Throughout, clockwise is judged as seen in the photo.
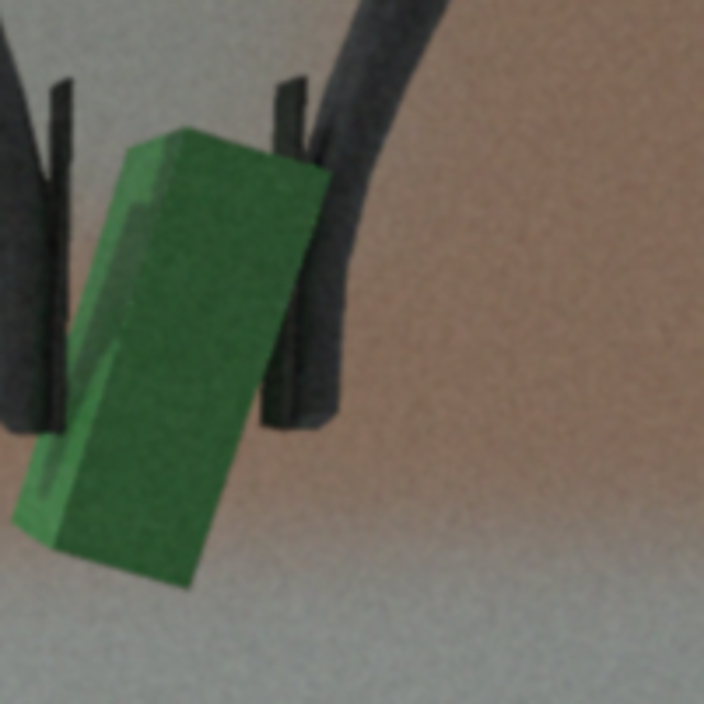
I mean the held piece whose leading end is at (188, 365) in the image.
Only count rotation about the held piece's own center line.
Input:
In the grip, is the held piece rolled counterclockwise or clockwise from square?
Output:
clockwise
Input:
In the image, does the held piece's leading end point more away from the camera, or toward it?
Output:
toward
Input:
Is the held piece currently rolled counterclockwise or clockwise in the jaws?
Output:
clockwise
